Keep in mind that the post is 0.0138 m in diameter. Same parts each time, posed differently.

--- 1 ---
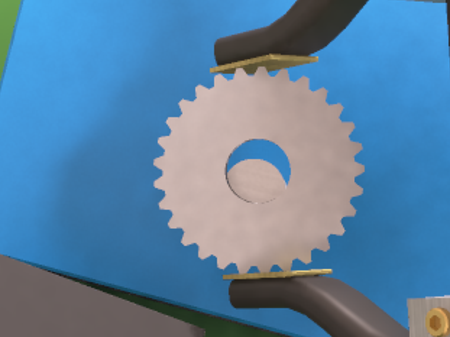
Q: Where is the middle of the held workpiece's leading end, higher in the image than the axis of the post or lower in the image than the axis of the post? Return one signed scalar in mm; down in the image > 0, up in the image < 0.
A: -4
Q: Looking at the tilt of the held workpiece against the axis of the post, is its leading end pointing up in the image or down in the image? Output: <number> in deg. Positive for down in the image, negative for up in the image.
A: -2
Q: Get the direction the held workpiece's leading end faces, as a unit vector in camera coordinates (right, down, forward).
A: [0.17, -0.03, 0.98]

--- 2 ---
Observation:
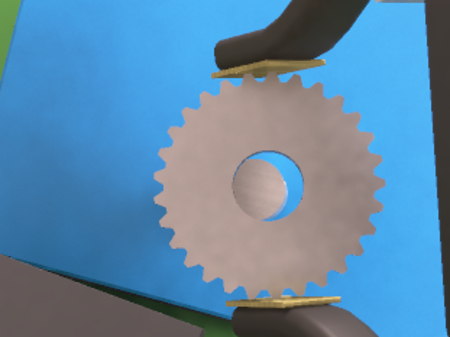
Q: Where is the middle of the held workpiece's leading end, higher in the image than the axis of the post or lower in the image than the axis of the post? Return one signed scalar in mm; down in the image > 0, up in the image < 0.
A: 0
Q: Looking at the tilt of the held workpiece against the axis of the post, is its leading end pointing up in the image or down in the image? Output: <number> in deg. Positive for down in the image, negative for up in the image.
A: 1
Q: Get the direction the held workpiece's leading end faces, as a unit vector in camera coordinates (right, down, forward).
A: [0.15, 0.02, 0.99]

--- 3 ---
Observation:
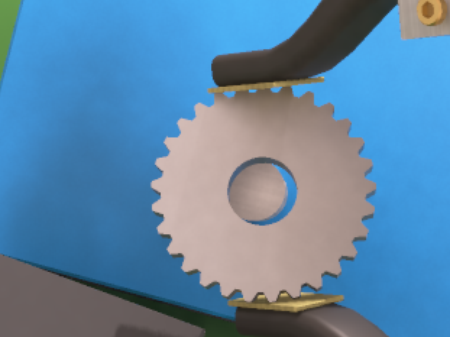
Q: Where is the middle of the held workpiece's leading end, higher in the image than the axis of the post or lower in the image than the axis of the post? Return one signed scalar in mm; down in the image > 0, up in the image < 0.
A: 2
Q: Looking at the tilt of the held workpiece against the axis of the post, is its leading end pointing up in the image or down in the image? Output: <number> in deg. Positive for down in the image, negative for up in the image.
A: 8
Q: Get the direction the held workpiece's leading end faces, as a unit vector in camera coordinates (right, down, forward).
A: [0.18, 0.13, 0.97]
